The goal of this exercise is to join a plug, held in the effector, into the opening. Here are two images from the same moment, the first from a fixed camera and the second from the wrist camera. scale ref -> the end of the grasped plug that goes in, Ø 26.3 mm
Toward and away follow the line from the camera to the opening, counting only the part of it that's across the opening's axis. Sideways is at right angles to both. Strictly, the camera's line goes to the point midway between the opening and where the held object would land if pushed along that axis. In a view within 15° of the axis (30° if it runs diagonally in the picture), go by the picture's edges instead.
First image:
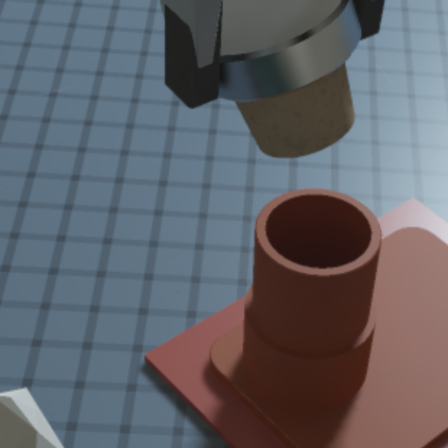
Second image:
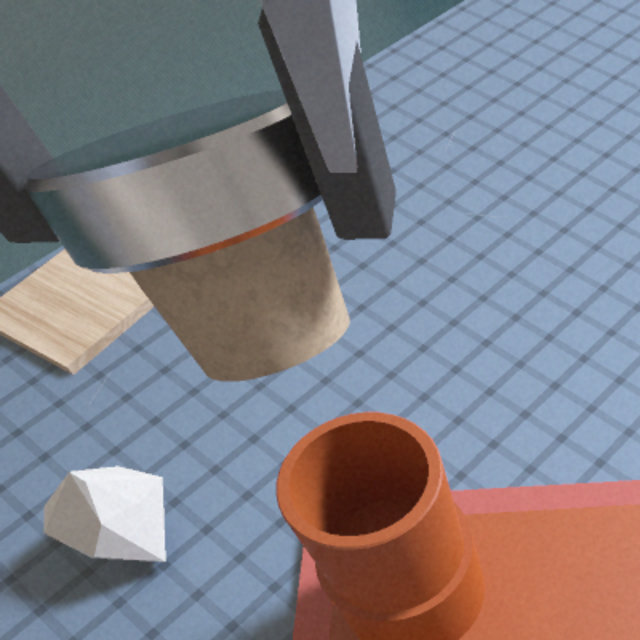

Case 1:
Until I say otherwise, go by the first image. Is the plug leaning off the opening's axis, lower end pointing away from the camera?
No
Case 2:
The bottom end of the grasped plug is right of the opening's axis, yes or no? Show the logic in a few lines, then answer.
Lower end at [306, 128], opening at [318, 230]
Gap along the axis ≈ 32.1 mm
Pushed straight in, it lands at [298, 230]
Its miss has a component of 20.7 px left
Scale that way ≈ 3.96 px/mm
Offset = 20.7 / 3.96 = 5.2 mm
Answer: No
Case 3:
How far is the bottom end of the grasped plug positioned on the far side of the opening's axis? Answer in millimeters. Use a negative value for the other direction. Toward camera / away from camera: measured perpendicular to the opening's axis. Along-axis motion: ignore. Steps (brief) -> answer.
The first image: lower end at [306, 128], opening at [318, 230]
The second image: lower end at [277, 342], opening at [359, 476]
Let g be the gap along the axis, d the offset away from the first image's camera, and s the offset to the right in the first image
s ≈ -5.2 mm
In the first image it looks 22.7 mm out along the axis: 0.73 g + 0.69 d + 0.01 s = 22.7
In the second image it looks -2.5 mm across the axis (right is positive): 0.94 d + 0.35 s = -2.5
Solving: g = 31.9 mm, d = -0.7 mm
Answer: -0.7
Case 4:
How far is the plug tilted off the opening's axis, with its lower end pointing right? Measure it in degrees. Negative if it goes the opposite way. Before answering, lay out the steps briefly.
Lower end at [306, 128]
20 mm back along its center line: [279, 50]
If it were straight, that would be at [312, 54]
The difference has a component of 33.6 px left
At about 4.63 px/mm, that's 33.6 / 4.63 = 7.3 mm
Its back end leans asin(7.3 / 20) = 21° that way, so its lower end points right
Answer: +21
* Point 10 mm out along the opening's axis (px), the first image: [321, 200]
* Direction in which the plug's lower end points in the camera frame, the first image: [0.27, 0.72, 0.64]
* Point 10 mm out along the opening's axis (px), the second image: [344, 444]
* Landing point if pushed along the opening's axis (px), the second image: [339, 463]
